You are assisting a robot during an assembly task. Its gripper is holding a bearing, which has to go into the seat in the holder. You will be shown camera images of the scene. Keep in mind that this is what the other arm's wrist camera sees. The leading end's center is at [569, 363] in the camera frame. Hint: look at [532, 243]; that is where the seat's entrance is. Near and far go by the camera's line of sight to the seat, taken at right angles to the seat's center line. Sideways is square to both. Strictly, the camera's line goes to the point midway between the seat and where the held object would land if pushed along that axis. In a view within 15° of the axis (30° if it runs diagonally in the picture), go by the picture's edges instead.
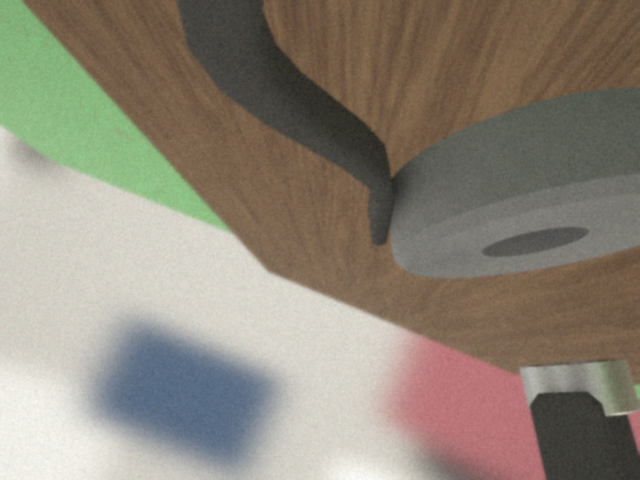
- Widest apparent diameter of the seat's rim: 110 px
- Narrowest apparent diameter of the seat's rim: 21 px
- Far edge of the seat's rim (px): [535, 252]
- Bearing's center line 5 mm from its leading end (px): [576, 389]
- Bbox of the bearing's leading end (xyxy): [519, 358, 625, 367]
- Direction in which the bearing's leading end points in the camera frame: [-0.09, -0.95, 0.30]
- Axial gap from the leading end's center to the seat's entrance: 23 mm
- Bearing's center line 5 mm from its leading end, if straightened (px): [576, 389]
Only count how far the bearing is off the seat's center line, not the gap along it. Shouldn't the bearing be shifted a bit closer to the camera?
Yes
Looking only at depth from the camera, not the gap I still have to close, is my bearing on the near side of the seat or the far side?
It's on the far side.
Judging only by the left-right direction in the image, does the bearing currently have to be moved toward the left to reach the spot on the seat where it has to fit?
Yes
